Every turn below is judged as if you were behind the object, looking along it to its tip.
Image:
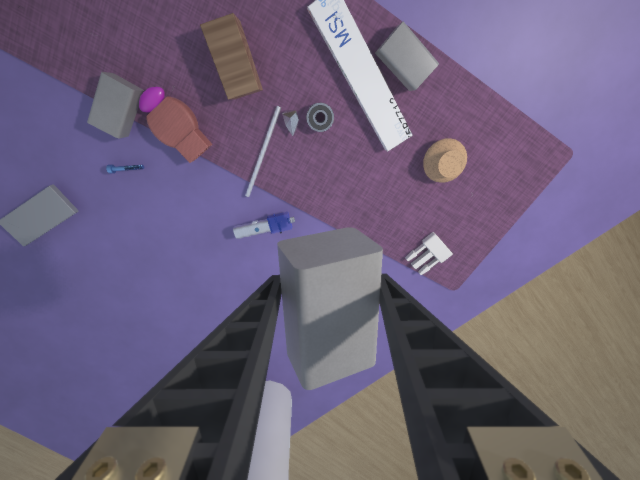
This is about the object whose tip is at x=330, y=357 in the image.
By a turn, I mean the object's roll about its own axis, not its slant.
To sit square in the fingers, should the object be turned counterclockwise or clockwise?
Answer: Clockwise
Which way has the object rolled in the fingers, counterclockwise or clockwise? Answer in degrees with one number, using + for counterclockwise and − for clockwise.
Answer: 24
